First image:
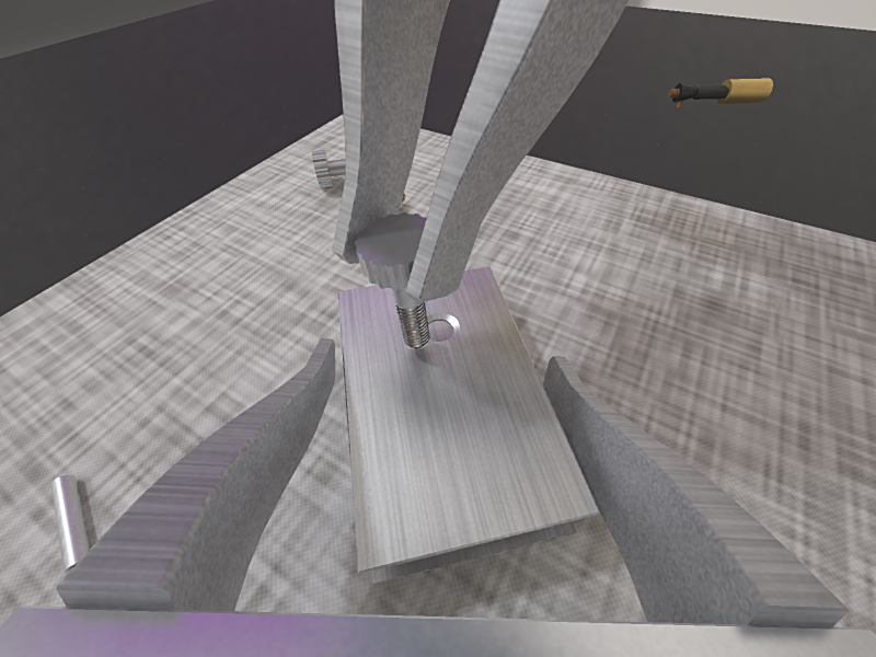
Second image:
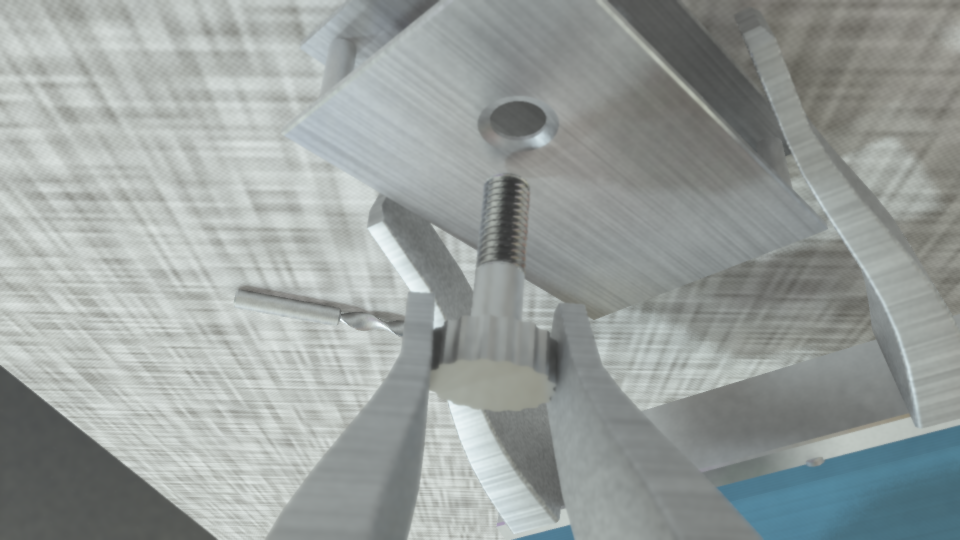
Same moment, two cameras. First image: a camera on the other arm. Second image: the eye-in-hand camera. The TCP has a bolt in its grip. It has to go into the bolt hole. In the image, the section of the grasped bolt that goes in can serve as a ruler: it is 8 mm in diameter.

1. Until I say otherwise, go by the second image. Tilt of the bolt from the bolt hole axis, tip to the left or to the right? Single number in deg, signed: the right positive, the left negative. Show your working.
Tip at (507, 186)
30 mm back along its center line: (493, 346)
If it were straight, that would be at (505, 346)
The difference has a component of 11.1 px to the left
At about 6.73 px/mm, that's 11.1 / 6.73 = 1.6 mm
Its tail end leans asin(1.6 / 30) = 3° that way, so its tip points to the right
So: 3
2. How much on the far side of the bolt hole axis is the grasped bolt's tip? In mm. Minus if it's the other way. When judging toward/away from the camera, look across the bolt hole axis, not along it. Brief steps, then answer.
The second image: tip at (507, 186), bolt hole at (518, 125)
The first image: tip at (417, 339), bolt hole at (439, 328)
Let g be the gap along the axis, d the offset away from the second image's camera, and s the offset to the right in the second image
s ≈ -1.7 mm
In the second image it looks 10.1 mm out along the axis: 0.74 g + 0.68 d + 0.01 s = 10.1
In the first image it looks -3.1 mm out along the axis: 0.63 g - 0.66 d - 0.4 s = -3.1
Solving: g = 4.5 mm, d = 10.0 mm
So: 10.0
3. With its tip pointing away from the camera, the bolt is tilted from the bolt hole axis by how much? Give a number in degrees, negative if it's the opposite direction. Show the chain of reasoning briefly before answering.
Tip at (507, 186)
30 mm back along its center line: (493, 346)
If it were straight, that would be at (505, 346)
The difference has a component of 1.3 px further from the camera
At about 3.02 px/mm, that's 1.3 / 3.02 = 0.4 mm
Its tail end leans asin(0.4 / 30) = 1° that way, so its tip points nearer to the camera
So: -1
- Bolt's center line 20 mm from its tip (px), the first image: (407, 291)
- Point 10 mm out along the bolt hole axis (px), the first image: (438, 307)
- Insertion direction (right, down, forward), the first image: [0.02, 0.62, 0.79]
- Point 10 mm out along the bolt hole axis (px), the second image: (517, 173)
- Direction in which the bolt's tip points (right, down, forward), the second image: [0.08, -0.85, 0.52]
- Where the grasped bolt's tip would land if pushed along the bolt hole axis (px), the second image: (507, 165)
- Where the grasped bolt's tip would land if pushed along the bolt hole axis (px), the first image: (418, 348)
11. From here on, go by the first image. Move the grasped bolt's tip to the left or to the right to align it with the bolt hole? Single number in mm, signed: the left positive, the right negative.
-7.0
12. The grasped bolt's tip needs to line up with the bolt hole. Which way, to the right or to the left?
Right
